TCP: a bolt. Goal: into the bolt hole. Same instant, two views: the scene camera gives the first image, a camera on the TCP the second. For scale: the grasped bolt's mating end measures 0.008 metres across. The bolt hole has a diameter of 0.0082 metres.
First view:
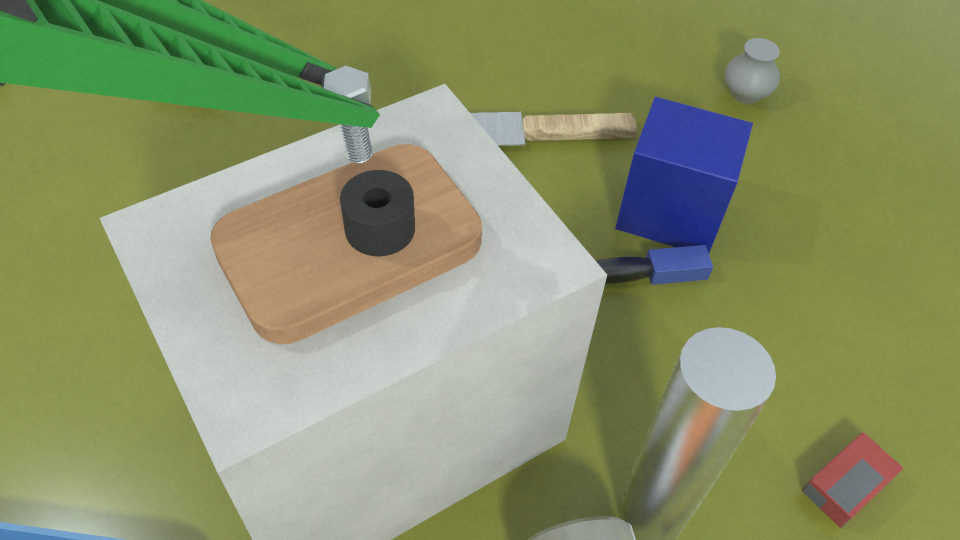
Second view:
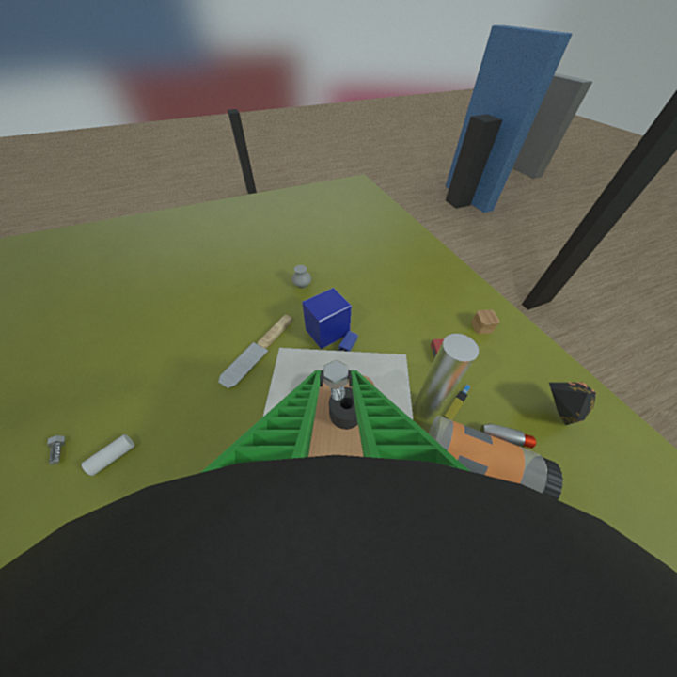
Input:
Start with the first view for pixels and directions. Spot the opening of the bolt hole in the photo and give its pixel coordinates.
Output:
(376, 196)
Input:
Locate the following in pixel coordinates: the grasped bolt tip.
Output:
(359, 154)
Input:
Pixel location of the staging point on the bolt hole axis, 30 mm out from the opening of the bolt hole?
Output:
(370, 125)
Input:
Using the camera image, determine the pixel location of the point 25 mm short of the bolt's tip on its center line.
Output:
(346, 90)
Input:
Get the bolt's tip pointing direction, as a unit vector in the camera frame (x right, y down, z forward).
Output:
[0.04, 0.60, 0.80]
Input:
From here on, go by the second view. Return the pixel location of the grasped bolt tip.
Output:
(337, 394)
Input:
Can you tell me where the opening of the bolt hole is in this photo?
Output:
(346, 402)
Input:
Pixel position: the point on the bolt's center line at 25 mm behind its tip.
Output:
(335, 374)
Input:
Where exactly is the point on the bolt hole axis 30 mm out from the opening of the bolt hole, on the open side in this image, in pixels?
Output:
(348, 378)
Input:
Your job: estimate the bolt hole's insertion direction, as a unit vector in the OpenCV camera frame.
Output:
[-0.01, 0.62, 0.78]
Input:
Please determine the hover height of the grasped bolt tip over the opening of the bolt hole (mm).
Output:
14.5 mm
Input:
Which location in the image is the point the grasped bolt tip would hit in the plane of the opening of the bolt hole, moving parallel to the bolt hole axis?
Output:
(337, 405)
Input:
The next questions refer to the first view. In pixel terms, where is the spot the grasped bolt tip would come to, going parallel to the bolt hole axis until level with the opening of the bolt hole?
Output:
(363, 186)
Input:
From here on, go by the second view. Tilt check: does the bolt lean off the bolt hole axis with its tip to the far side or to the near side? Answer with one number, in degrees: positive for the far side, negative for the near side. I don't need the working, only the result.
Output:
3
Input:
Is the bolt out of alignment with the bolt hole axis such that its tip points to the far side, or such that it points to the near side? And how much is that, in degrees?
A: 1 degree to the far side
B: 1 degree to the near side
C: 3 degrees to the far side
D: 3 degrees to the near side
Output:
C
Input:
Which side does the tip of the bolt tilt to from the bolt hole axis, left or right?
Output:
right
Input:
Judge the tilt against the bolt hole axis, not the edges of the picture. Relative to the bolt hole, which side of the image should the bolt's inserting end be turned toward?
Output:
Left
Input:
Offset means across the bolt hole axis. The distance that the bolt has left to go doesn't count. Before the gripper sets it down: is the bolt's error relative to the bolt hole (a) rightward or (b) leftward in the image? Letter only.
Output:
b
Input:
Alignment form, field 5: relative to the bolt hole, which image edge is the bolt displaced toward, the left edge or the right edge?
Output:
Left edge
